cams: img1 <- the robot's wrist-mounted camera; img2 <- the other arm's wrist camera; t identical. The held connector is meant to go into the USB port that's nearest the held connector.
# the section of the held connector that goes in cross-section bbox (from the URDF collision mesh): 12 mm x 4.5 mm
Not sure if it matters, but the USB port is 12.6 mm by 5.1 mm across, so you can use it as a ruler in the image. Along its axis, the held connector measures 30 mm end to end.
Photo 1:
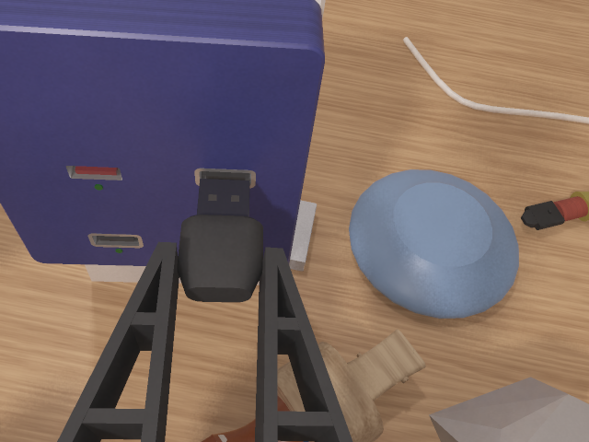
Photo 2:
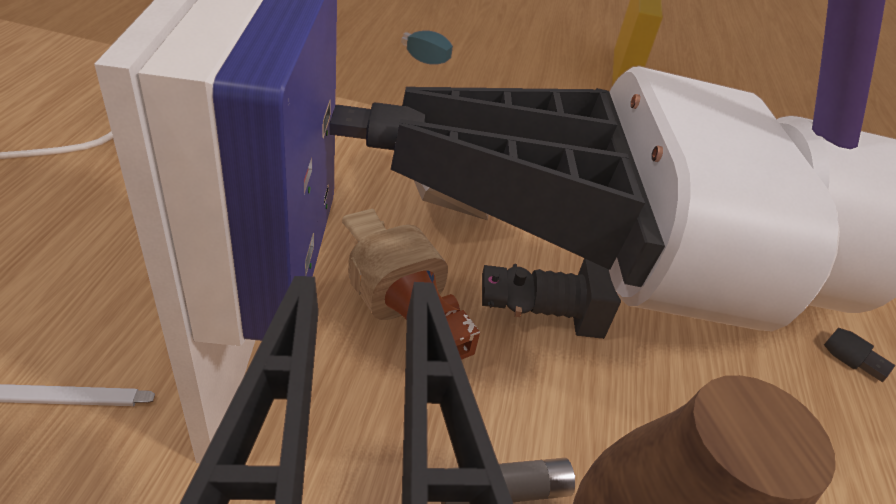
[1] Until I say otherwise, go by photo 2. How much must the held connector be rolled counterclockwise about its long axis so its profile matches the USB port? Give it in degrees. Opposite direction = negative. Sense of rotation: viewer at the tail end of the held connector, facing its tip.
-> 0

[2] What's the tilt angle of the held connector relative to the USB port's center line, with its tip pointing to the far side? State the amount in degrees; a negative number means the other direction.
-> 0

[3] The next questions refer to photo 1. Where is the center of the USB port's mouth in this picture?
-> (225, 178)

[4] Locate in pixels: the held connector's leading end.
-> (225, 184)

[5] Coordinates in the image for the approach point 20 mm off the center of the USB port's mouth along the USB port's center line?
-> (221, 248)

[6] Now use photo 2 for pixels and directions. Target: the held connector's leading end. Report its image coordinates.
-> (332, 119)

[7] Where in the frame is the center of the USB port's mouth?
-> (326, 118)

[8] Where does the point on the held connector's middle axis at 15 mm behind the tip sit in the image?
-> (378, 125)

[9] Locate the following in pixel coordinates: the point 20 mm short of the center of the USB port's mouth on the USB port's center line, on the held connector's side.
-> (387, 126)

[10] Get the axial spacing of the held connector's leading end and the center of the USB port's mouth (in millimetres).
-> 1.9

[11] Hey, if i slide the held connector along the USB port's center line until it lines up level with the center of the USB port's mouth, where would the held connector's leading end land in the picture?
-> (326, 118)

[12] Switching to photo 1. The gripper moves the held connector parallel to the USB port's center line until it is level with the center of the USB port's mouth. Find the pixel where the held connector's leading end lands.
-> (225, 178)
